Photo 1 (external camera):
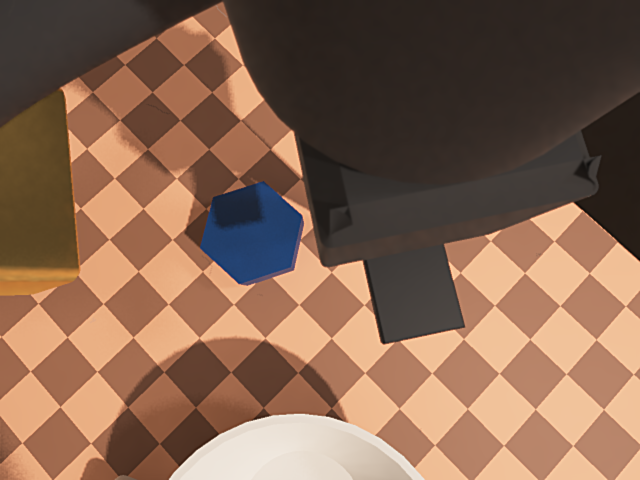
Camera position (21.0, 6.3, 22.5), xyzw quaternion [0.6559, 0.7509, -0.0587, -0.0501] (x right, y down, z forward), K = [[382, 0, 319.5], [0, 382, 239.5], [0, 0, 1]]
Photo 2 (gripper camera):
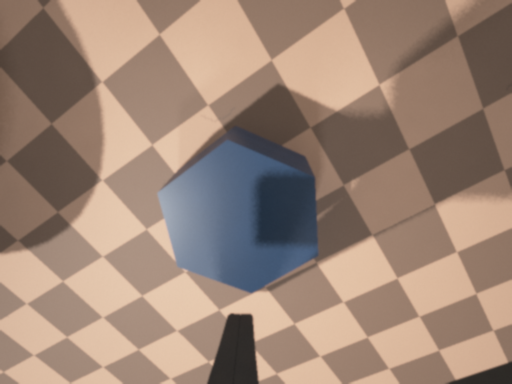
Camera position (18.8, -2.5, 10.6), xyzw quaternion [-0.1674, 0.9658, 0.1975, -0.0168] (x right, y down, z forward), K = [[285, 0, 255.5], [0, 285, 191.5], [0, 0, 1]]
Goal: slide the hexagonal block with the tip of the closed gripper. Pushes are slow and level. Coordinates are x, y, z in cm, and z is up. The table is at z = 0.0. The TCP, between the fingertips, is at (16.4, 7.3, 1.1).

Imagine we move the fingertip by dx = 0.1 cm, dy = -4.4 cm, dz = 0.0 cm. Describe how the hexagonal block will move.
It slides, and turns counterclockwise by about 20° (seen from above).

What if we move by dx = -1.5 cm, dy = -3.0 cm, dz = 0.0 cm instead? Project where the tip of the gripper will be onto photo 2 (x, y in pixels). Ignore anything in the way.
(298, 274)

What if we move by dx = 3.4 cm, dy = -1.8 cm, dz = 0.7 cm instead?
(169, 273)

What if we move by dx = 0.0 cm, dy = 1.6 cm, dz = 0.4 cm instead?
(228, 348)

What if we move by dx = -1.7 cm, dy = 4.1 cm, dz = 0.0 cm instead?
(247, 383)

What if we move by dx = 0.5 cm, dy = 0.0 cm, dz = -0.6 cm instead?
(231, 302)
